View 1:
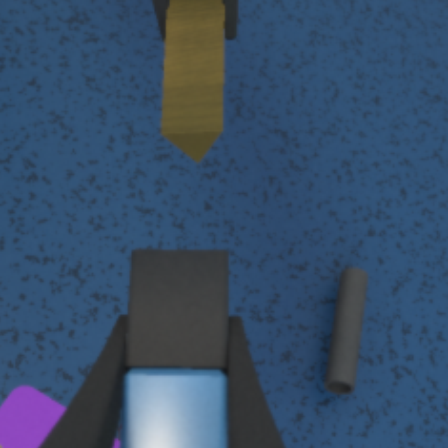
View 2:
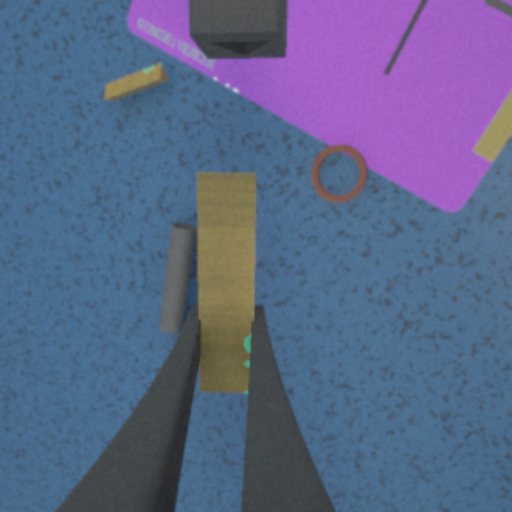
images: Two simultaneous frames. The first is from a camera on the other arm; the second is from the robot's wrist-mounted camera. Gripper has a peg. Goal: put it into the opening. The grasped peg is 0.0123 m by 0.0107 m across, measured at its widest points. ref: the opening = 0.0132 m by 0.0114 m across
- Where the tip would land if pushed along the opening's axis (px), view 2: (228, 39)
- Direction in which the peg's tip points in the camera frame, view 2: [0.01, -0.97, -0.25]
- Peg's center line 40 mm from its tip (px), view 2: (227, 353)
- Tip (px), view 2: (227, 173)
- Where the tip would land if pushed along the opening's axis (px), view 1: (190, 260)
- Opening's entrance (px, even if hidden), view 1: (182, 272)
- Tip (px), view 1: (193, 143)
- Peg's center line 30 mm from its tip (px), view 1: (197, 24)
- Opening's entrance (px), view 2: (240, 46)
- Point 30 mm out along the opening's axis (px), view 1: (186, 143)

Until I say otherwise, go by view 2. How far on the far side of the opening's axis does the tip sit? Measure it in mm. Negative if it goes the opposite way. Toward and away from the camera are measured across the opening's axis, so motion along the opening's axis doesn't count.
-5.4

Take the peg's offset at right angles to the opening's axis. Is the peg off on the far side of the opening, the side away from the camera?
No
